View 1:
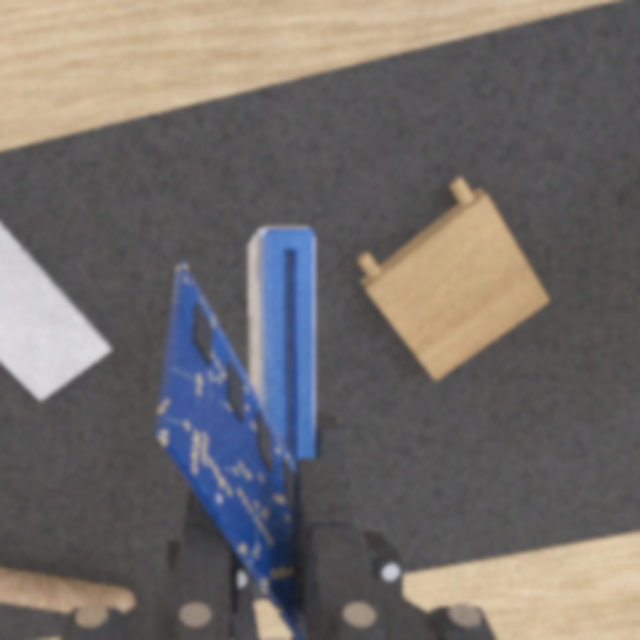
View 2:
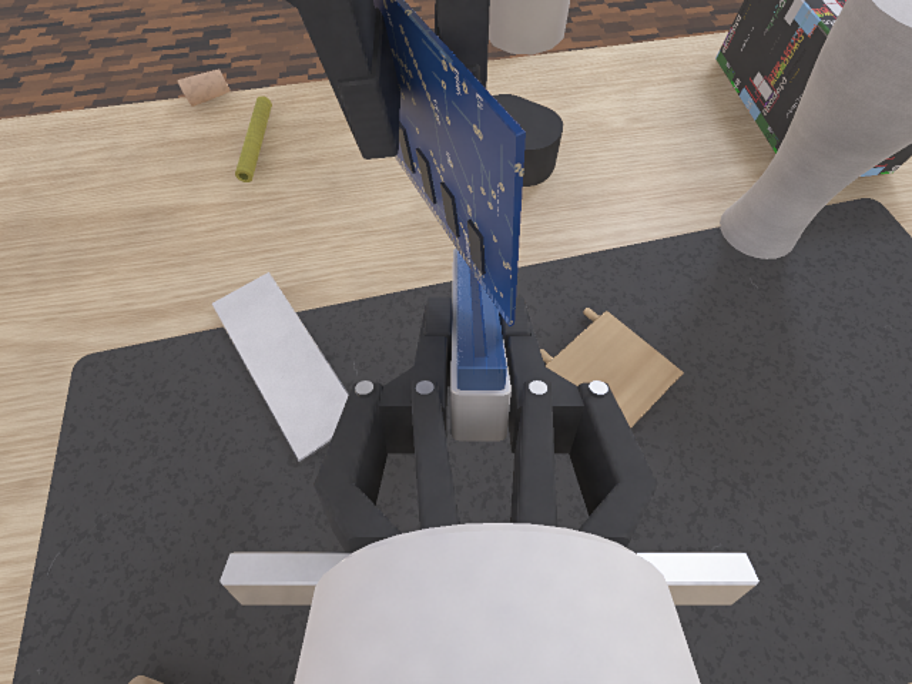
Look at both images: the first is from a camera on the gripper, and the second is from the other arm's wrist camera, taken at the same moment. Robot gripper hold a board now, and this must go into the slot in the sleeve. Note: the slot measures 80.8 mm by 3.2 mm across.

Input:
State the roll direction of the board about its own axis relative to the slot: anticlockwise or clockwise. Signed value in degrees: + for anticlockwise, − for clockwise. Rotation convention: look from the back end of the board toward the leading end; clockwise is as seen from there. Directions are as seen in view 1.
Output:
26

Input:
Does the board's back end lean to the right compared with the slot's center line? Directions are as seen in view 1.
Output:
No

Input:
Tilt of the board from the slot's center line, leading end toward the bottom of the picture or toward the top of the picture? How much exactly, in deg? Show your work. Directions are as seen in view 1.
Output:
Leading end at (263, 412)
50 mm back along its center line: (271, 561)
If it were straight, that would be at (303, 425)
The difference has a component of 141.1 px toward the bottom of the picture
At about 5.62 px/mm, that's 141.1 / 5.62 = 25.1 mm
Its back end leans asin(25.1 / 50) = 30° that way, so its leading end points toward the top of the picture
=> 30° up

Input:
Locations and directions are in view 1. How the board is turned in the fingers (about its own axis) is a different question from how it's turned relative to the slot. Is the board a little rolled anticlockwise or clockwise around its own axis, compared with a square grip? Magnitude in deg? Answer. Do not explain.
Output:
26° anticlockwise

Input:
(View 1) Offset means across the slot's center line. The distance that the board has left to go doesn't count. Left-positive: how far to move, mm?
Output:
-9.9 mm

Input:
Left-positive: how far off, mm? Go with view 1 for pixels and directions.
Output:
9.9 mm

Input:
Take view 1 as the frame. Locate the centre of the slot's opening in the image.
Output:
(291, 414)

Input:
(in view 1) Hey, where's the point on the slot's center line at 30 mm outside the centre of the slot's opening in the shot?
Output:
(315, 421)

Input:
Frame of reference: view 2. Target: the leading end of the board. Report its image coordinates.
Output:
(444, 226)

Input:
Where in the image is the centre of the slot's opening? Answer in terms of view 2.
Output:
(475, 282)

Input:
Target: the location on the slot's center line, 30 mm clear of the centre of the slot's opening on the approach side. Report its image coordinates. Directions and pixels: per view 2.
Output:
(478, 188)

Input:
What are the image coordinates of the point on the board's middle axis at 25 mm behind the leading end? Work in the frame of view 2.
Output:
(432, 161)

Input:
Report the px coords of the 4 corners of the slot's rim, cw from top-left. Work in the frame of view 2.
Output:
(467, 237), (475, 237), (487, 356), (474, 356)

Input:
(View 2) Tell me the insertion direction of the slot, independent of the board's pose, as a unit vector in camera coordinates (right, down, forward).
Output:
[0.00, 0.82, 0.57]

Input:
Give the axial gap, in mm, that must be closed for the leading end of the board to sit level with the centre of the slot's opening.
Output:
18.2 mm

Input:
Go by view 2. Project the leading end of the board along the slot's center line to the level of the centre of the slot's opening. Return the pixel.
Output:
(445, 280)

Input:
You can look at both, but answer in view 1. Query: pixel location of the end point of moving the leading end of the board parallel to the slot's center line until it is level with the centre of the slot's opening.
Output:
(253, 408)

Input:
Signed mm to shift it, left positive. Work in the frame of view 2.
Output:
-9.8 mm

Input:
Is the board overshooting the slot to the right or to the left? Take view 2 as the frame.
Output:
left

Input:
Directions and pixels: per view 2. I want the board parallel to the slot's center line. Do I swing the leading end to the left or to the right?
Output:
Left

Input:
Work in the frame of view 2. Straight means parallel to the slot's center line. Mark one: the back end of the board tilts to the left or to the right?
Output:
left

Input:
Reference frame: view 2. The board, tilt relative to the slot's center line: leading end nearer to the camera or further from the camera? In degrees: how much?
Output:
30° further
